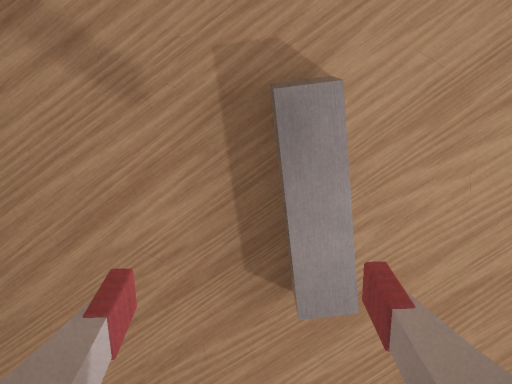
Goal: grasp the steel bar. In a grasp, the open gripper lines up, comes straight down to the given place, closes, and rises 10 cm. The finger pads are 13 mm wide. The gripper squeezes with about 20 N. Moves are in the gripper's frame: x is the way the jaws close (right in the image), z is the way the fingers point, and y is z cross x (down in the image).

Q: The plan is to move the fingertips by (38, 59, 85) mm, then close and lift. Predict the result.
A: It swings in the fingers, since they grip too far from its center of mass.

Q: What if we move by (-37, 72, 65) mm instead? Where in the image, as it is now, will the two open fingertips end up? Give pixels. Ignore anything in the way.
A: (104, 350) and (257, 346)

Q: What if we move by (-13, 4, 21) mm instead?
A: (116, 273) and (317, 267)

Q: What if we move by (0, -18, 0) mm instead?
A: (130, 242) and (365, 236)

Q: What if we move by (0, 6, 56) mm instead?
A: (162, 242) and (333, 237)
